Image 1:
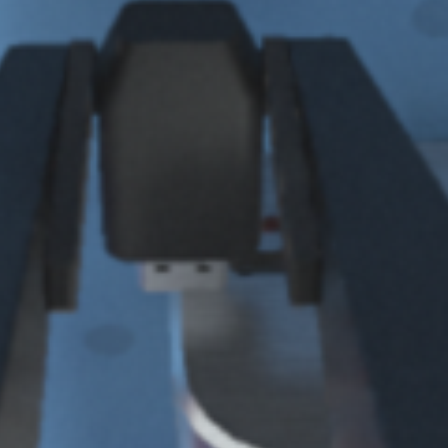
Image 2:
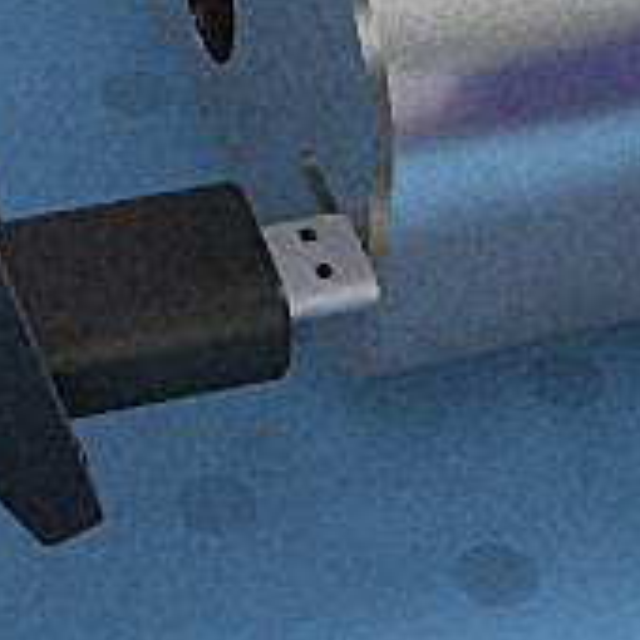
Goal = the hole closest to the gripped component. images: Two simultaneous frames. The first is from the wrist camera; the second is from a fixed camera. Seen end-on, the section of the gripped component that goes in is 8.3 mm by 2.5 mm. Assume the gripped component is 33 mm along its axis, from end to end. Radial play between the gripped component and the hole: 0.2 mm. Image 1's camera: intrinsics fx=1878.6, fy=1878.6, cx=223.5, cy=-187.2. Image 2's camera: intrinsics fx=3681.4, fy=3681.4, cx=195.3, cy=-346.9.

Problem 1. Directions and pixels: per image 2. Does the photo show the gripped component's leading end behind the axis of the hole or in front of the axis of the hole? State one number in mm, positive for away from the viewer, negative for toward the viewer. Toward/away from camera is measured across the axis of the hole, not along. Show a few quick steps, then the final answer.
Image 2: tip at (363, 258), hole at (323, 197)
Image 1: tip at (183, 280), hole at (274, 261)
Let g be the gap along the axis, d the offset away from image 2's camera, and s the offset downward in image 2
s ≈ 4.5 mm
In image 2 it looks -1.8 mm out along the axis: 0.96 g + 0.27 d = -1.8
In image 1 it looks -8.5 mm across the axis (right is positive): 0.7 d - 0.71 s = -8.5
Solving: g = 0.3 mm, d = -7.6 mm
Answer: -7.6
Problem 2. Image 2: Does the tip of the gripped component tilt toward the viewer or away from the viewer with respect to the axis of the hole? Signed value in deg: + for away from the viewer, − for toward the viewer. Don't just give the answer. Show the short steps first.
If it were straight, the gripped component would be seen about 74° from end-on
It's seen about 76° from end-on
Its back end leans 76 - 74 = 2° away from the viewer, so its tip points toward the viewer
Answer: -2
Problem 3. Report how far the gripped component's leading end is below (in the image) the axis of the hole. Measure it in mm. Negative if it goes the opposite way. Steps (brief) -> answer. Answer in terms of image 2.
Tip at (363, 258), hole at (323, 197)
Gap along the axis ≈ 0.3 mm
Pushed straight in, it lands at (367, 257)
Its miss has a component of 67.7 px toward the bottom of the picture
Scale that way ≈ 14.97 px/mm
Offset = 67.7 / 14.97 = 4.5 mm
Answer: 4.5
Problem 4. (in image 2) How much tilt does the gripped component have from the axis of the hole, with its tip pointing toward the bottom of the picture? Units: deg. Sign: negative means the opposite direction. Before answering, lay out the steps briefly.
Tip at (363, 258)
20 mm back along its center line: (71, 312)
If it were straight, that would be at (74, 318)
The difference has a component of 5.9 px toward the top of the picture
At about 15.55 px/mm, that's 5.9 / 15.55 = 0.4 mm
Its back end leans asin(0.4 / 20) = 1° that way, so its tip points toward the bottom of the picture
Answer: 1
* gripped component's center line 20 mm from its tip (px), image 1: (180, 131)
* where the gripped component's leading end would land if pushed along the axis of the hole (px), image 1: (183, 282)
